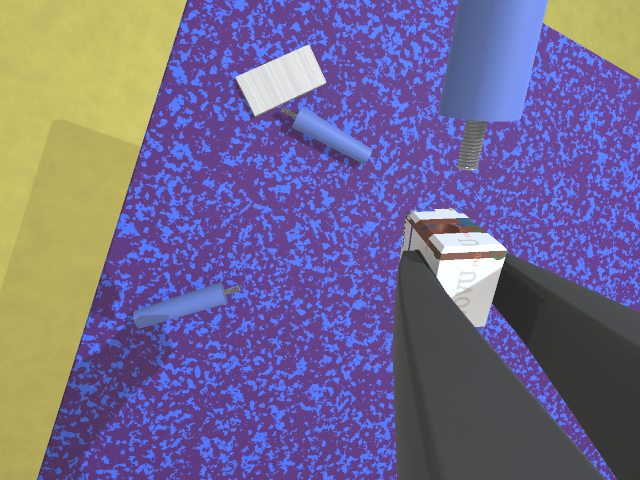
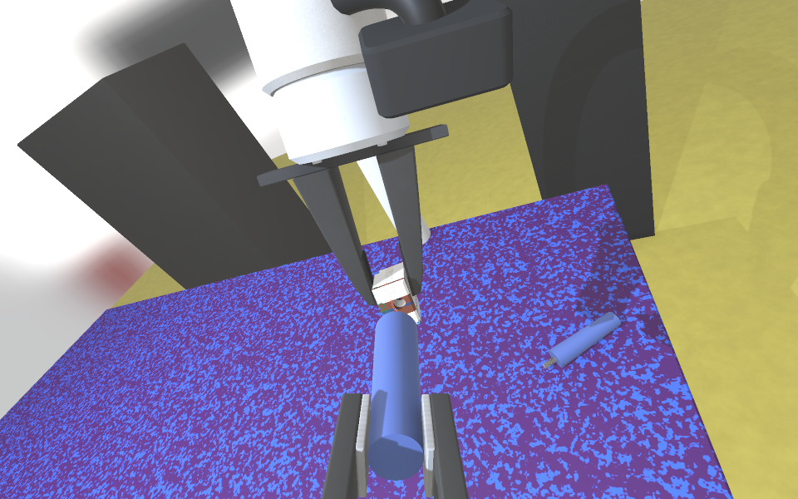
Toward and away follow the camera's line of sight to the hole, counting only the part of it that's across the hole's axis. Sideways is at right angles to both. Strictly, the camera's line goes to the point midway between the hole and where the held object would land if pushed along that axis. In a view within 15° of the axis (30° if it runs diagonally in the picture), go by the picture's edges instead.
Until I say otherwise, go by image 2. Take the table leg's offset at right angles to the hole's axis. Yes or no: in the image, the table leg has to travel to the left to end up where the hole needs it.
No

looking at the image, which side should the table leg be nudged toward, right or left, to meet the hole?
right
